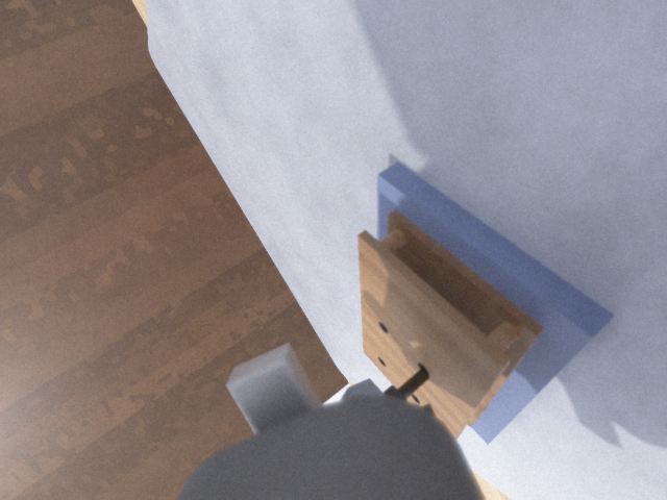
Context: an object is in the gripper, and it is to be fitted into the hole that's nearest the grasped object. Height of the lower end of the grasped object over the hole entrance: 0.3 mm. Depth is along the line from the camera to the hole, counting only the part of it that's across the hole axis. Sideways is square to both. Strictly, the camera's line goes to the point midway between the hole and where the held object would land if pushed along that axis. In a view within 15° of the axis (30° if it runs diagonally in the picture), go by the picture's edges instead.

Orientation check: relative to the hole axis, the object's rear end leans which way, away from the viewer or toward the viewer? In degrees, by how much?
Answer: 5° toward
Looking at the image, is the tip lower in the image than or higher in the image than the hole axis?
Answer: lower
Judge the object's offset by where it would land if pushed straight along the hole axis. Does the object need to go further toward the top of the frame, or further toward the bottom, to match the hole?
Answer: Further toward the top
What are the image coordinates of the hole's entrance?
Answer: (423, 368)
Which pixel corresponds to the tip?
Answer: (425, 373)
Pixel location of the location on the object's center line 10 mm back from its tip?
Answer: (403, 392)
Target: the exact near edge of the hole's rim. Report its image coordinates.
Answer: (424, 367)
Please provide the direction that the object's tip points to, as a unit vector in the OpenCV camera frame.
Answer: [0.78, -0.48, 0.40]
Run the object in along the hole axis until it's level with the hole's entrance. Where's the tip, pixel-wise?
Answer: (426, 372)
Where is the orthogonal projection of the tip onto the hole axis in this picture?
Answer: (422, 369)
